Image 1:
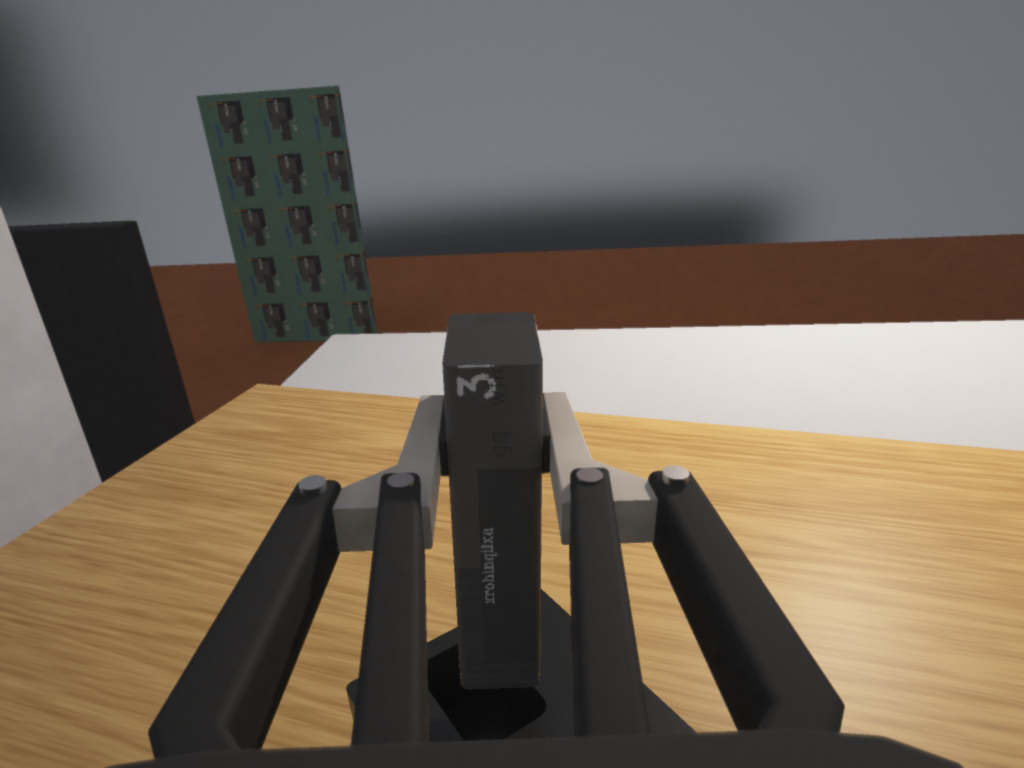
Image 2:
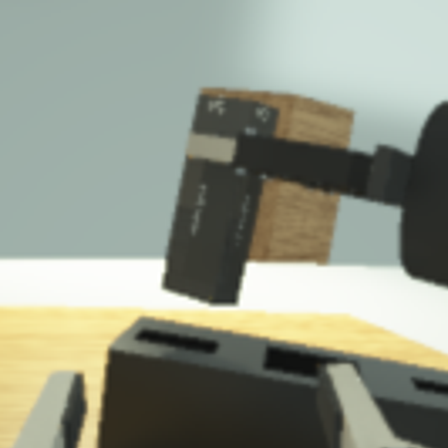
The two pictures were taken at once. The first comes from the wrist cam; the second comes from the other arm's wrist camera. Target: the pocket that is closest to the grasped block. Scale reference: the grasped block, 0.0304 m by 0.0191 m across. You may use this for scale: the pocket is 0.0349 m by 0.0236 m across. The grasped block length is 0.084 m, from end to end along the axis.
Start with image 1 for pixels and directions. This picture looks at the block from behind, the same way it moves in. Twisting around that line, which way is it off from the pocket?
Clockwise.

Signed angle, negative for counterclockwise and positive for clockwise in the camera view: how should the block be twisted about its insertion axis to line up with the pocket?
-31.6°

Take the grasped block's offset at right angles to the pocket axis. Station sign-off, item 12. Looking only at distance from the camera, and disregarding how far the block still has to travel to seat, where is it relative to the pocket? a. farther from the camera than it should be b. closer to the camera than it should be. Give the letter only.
b

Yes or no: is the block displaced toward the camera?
Yes

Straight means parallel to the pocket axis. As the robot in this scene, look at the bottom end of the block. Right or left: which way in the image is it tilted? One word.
left

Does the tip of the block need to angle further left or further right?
Further right

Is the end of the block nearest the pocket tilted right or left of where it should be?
left

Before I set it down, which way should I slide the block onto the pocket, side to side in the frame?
Left

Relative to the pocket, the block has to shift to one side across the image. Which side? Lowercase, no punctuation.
left

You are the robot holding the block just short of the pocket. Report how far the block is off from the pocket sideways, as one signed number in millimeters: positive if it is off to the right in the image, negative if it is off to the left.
+6.4 mm
